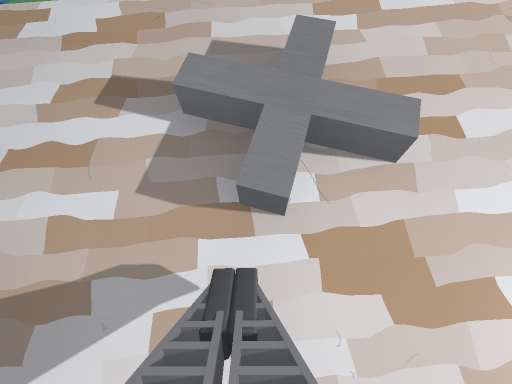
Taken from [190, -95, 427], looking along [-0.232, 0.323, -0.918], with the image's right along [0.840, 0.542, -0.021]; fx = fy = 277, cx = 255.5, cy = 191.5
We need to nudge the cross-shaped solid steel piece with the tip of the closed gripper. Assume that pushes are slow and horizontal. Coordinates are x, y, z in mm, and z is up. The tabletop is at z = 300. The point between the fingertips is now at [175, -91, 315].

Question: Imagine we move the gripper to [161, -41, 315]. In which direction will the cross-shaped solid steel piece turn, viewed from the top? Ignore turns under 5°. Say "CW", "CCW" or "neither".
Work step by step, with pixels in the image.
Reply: The push goes from [236, 280] to [271, 166].
In the image, it goes mostly up.
The center of mass is at [291, 107]. Projected to the push's height, it's at [291, 102].
The push's line passes through the center of mass.
Pushing up, through the center of mass, slides it with almost no turn.
Answer: neither
